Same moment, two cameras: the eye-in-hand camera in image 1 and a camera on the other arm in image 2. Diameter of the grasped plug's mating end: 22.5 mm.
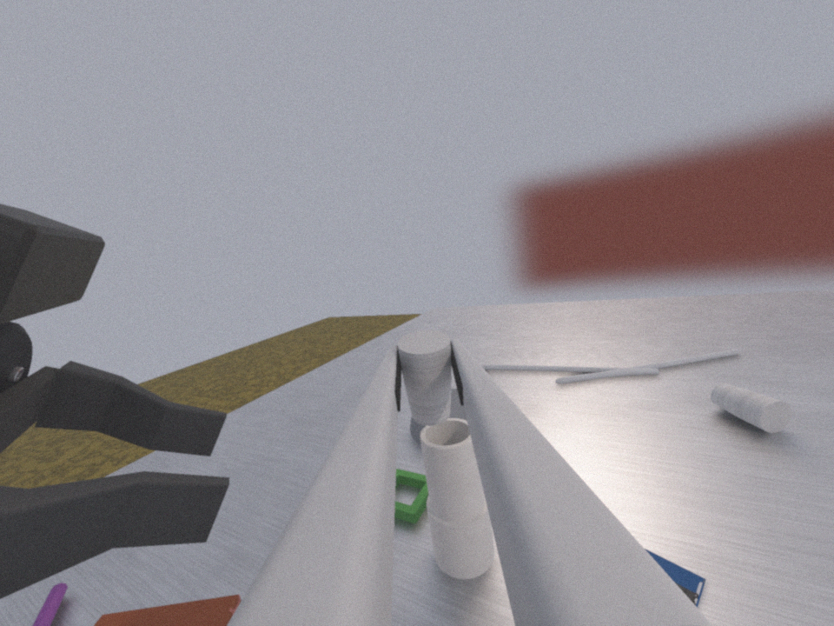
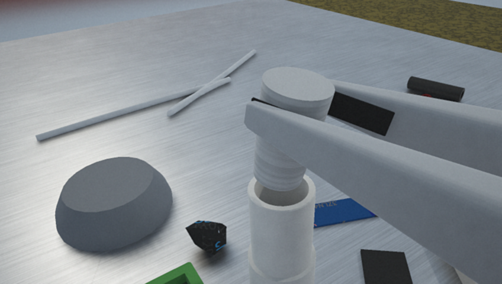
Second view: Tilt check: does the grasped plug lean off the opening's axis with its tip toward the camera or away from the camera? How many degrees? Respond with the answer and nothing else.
Away, 2°

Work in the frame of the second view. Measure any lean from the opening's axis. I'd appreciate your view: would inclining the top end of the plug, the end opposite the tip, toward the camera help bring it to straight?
No

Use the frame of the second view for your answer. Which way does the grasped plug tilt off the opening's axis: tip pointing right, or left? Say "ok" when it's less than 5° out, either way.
Left

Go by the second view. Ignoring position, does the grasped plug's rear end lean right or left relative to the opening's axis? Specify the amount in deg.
Right, 10°

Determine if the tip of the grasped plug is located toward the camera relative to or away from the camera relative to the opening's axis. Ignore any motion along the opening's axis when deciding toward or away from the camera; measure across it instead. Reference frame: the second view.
Toward

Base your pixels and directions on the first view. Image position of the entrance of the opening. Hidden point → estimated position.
(447, 432)

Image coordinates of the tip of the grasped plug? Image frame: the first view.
(430, 412)

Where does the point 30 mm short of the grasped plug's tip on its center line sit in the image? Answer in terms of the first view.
(425, 359)

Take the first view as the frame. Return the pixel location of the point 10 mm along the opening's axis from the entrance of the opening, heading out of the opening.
(445, 413)

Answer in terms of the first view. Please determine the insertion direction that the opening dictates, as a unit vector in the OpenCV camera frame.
[0.14, 0.97, 0.19]

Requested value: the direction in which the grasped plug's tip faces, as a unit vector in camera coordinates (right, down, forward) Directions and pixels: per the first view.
[0.10, 0.93, 0.37]

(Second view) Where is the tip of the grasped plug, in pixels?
(277, 174)

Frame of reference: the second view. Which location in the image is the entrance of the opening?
(281, 187)

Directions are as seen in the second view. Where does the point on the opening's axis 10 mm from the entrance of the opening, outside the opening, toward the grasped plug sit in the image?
(281, 168)

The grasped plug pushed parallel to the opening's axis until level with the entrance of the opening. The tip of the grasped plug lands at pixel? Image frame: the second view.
(277, 198)

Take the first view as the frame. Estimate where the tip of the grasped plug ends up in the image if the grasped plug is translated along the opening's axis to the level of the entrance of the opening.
(434, 435)
